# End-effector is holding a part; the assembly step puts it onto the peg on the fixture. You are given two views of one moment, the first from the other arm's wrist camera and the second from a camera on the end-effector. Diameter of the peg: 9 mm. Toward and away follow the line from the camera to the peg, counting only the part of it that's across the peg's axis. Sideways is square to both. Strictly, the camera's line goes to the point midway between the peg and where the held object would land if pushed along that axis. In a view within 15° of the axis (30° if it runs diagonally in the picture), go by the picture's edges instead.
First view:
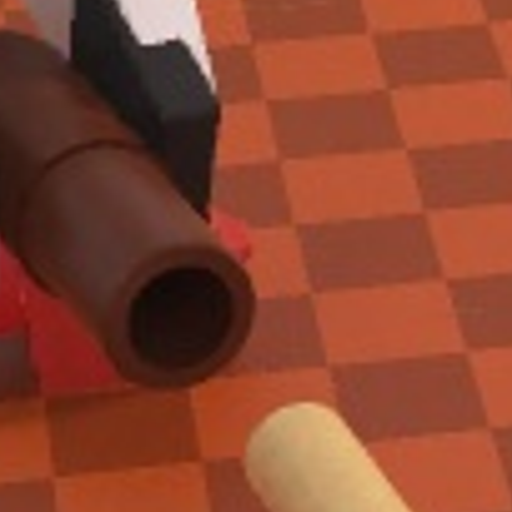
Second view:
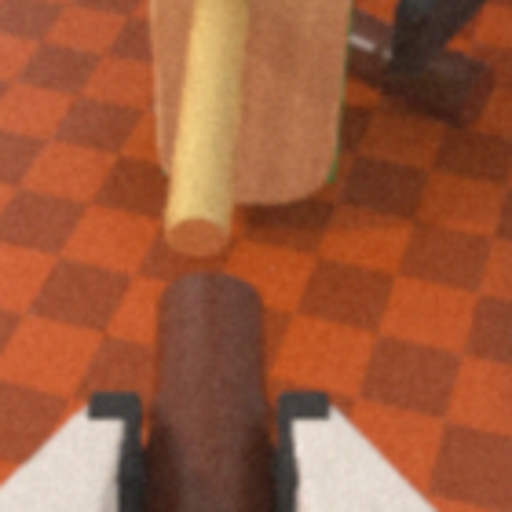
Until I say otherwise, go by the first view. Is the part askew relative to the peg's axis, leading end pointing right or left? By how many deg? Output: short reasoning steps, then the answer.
Leading end at (181, 318)
30 mm back along its center line: (45, 161)
If it were straight, that would be at (66, 156)
The difference has a component of 19.5 px left
At about 11.11 px/mm, that's 19.5 / 11.11 = 1.8 mm
Its tail end leans asin(1.8 / 30) = 3° that way, so its leading end points right
Answer: 3° right
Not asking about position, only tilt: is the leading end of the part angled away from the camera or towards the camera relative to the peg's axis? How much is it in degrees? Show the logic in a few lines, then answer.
Leading end at (181, 318)
30 mm back along its center line: (45, 161)
If it were straight, that would be at (66, 156)
The difference has a component of 8.0 px towards the camera
At about 10.27 px/mm, that's 8.0 / 10.27 = 0.8 mm
Its tail end leans asin(0.8 / 30) = 2° that way, so its leading end points away from the camera
Answer: 2° away
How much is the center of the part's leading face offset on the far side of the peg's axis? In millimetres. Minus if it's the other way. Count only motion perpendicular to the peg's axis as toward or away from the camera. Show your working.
The first view: leading end at (181, 318), peg at (293, 447)
The second view: leading end at (210, 309), peg at (196, 236)
Let g be the gap along the axis, d the offset away from the first view's camera, and s the offset to the right in the first view
s ≈ -1.4 mm
In the first view it looks 13.7 mm out along the axis: 0.61 g - 0.79 d = 13.7
In the second view it looks 8.7 mm out along the axis: 0.69 g + 0.68 d - 0.23 s = 8.7
Solving: g = 16.6 mm, d = -4.5 mm
Answer: -4.5
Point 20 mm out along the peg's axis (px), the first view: (206, 326)
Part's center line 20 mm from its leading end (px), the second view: (209, 436)
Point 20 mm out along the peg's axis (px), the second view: (184, 346)
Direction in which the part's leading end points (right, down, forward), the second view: [0.00, -0.81, 0.59]
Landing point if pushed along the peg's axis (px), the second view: (218, 218)
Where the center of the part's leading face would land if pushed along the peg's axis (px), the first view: (252, 419)
